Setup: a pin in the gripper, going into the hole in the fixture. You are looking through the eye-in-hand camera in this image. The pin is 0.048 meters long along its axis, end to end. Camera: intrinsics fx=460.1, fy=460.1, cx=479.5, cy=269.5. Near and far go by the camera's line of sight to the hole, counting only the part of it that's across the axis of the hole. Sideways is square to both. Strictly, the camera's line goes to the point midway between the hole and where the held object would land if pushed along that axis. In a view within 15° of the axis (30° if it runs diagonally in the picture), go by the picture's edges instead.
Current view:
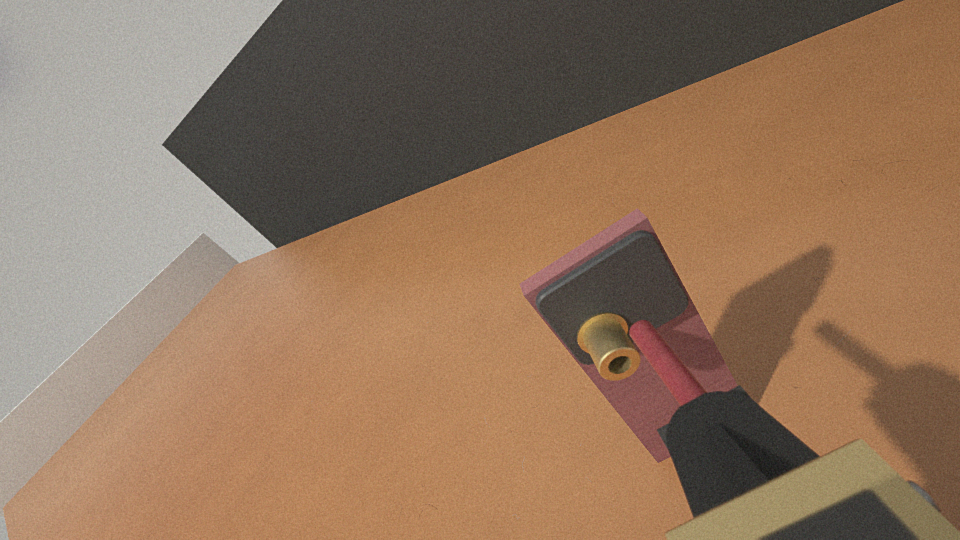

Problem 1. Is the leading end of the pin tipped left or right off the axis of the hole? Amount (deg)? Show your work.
Leading end at (639, 328)
20 mm back along its center line: (674, 374)
If it were straight, that would be at (671, 375)
The difference has a component of 3.4 px right
At about 3.95 px/mm, that's 3.4 / 3.95 = 0.9 mm
Its rear end leans asin(0.9 / 20) = 3° that way, so its leading end points left
So: 3° left
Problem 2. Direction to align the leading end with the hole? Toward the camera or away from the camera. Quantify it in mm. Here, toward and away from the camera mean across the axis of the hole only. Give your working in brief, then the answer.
Leading end at (639, 328), hole at (619, 365)
Gap along the axis ≈ 3.5 mm
Pushed straight in, it lands at (635, 321)
Its miss has a component of 30.8 px toward the camera
Scale that way ≈ 2.3 px/mm
Offset = 30.8 / 2.3 = 13.4 mm
So: 13.4 mm away
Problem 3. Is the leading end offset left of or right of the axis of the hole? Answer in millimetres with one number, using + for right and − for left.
+11.0
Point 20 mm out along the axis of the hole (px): (646, 412)
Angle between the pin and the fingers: 3°
